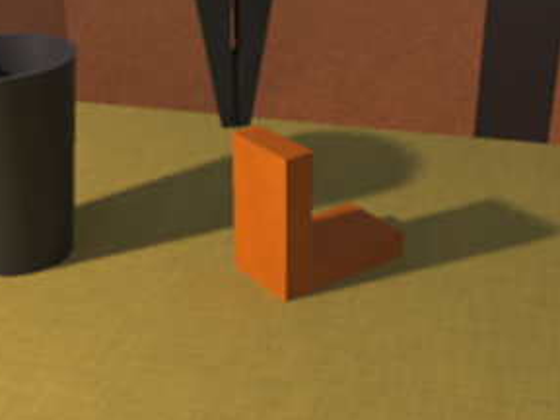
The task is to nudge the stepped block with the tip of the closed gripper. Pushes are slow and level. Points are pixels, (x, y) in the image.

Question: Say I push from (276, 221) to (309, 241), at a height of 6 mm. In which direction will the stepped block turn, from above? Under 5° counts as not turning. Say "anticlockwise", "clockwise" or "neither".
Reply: clockwise
